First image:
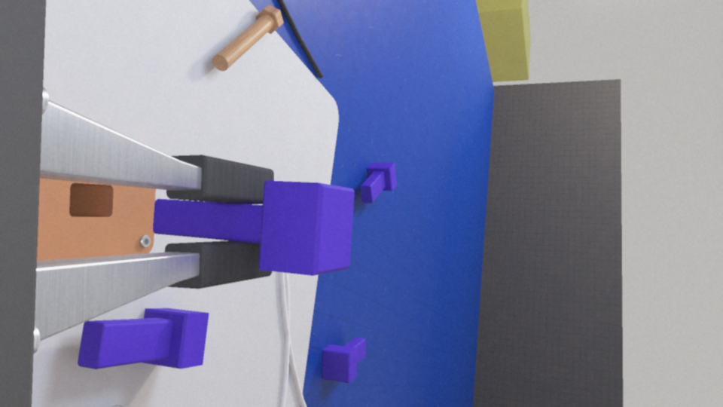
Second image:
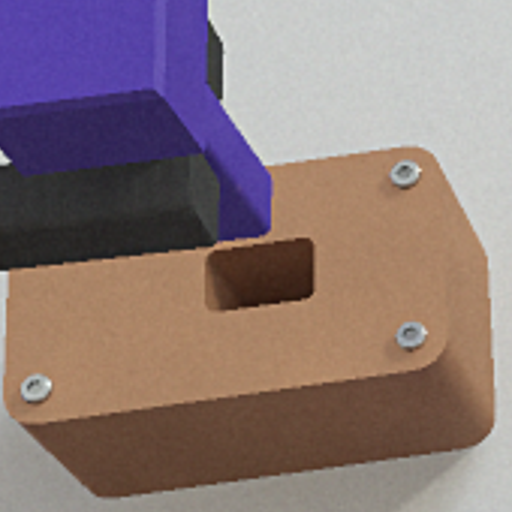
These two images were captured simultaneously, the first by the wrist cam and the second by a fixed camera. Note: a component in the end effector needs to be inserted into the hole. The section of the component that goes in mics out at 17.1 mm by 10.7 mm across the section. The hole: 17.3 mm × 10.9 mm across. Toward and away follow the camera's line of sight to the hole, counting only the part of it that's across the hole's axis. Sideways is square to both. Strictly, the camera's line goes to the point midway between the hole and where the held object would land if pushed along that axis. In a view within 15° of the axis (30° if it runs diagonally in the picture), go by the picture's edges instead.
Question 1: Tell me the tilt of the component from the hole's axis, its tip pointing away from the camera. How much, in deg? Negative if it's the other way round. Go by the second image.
+1
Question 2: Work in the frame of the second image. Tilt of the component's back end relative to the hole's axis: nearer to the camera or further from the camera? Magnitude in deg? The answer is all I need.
Nearer, 1°
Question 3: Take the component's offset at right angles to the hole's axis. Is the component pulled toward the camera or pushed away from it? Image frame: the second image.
pulled
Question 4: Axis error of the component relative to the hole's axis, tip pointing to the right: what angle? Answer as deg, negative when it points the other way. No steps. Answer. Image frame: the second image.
+1
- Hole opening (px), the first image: (92, 200)
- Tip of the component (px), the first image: (171, 216)
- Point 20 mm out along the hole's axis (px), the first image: (140, 201)
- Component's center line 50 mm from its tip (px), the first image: (315, 227)
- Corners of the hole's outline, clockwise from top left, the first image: (70, 182), (113, 185), (112, 217), (69, 217)
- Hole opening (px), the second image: (259, 274)
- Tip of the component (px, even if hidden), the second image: (214, 210)
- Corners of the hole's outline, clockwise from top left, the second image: (205, 251), (314, 235), (315, 298), (205, 314)
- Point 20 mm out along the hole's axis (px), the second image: (219, 218)
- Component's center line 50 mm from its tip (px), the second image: (88, 47)
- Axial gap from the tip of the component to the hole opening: 30 mm
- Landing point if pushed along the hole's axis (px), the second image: (276, 297)
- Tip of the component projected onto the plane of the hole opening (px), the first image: (98, 213)
